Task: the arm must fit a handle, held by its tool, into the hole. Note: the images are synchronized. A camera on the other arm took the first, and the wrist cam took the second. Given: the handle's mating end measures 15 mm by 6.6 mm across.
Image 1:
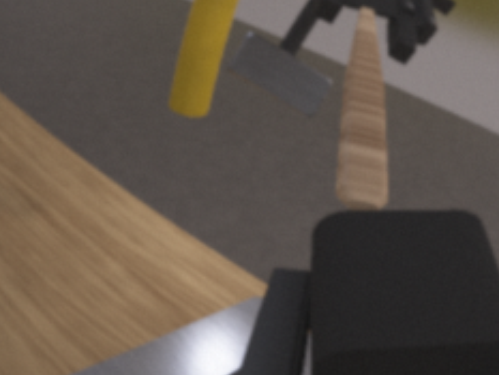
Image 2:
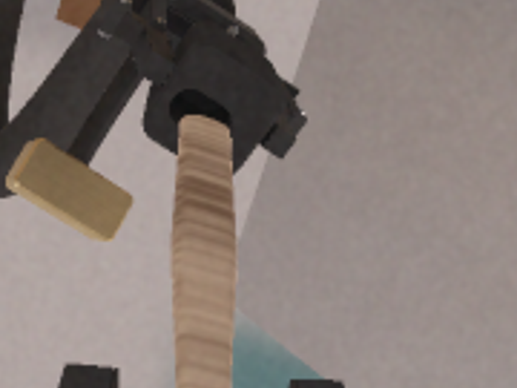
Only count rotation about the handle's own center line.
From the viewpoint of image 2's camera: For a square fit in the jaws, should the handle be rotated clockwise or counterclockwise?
counterclockwise
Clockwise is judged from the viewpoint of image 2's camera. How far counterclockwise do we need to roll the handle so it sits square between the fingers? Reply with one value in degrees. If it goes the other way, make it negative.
15
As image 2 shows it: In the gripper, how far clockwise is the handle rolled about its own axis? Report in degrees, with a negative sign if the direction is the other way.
15
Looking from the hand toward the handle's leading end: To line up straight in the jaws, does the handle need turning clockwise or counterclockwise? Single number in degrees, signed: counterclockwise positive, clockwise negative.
15
